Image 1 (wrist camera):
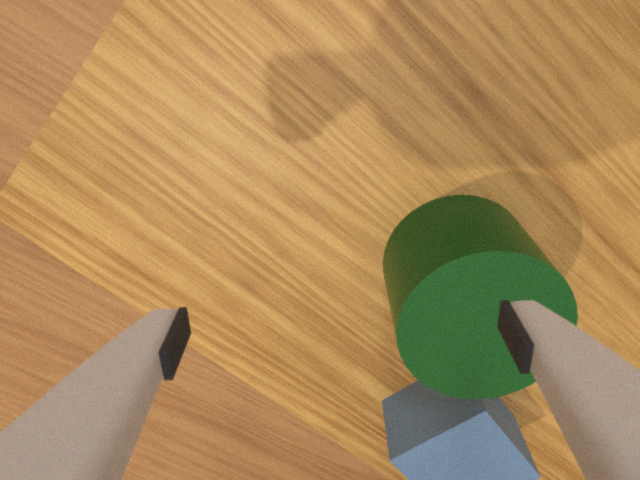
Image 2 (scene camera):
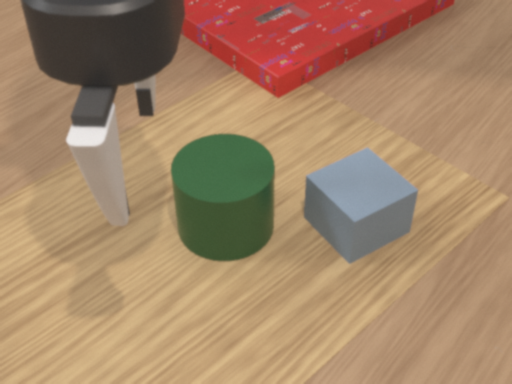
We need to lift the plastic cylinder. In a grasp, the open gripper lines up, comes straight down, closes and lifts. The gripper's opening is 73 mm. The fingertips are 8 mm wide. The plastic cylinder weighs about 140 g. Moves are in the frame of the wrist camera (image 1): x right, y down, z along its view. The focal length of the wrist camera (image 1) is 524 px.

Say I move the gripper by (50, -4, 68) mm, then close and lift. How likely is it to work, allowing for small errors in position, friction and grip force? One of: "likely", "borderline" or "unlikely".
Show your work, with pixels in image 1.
Open fingertips: (372, 280) and (573, 275)
Their height above the table: 33 mm
Way in: clear.
The fingers overlap it by 17 mm from their tips.
Width at the pads: 59 mm
Once gripped, the pads press on it about 15° from head-on.
Weight: about 140 g
Center of mass: (468, 292), 11 mm horizontally from the middle of where it's gripped
The pads can hold that.
Answer: likely
